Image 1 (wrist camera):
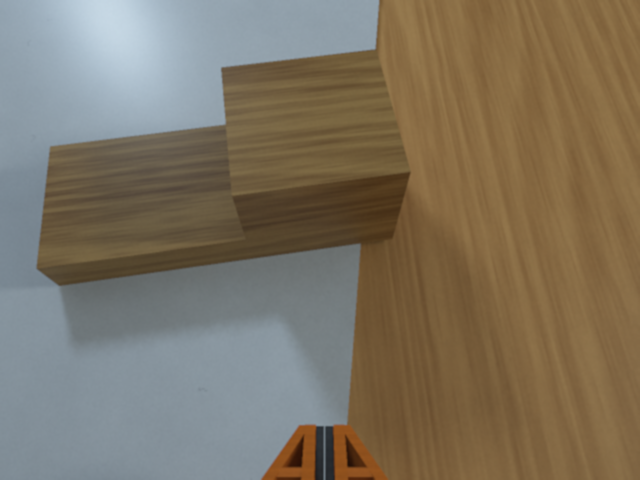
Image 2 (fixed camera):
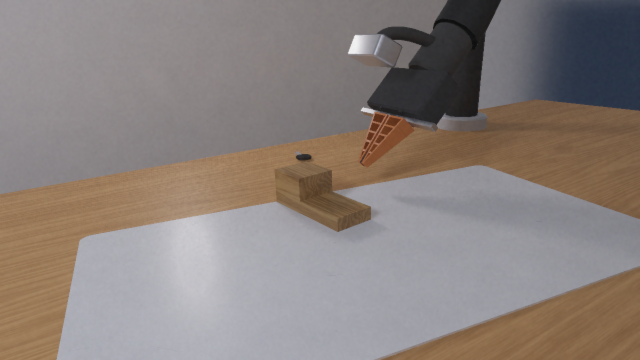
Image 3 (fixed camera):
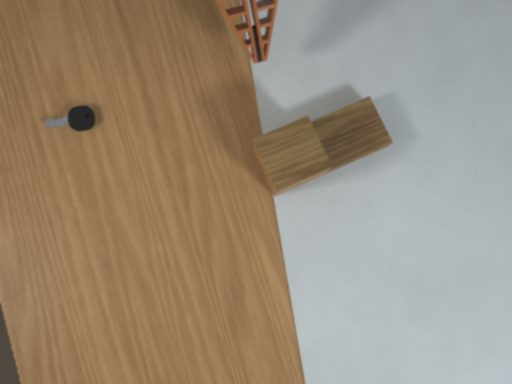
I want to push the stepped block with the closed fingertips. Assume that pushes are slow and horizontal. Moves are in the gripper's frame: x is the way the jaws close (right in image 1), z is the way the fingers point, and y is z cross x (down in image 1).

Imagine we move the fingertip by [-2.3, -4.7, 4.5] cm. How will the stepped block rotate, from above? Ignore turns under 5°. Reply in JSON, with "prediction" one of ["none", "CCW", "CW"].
{"prediction": "CW"}

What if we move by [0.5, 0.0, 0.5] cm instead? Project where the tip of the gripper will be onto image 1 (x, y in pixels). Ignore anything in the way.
[349, 425]
